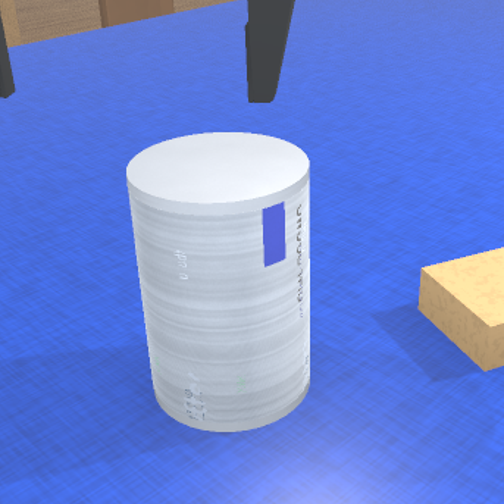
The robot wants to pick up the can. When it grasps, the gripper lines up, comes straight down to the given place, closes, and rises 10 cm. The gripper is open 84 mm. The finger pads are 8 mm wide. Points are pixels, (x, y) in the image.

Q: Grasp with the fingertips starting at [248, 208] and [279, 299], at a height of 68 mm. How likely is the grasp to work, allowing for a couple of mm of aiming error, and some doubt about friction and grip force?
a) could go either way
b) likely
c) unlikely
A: b
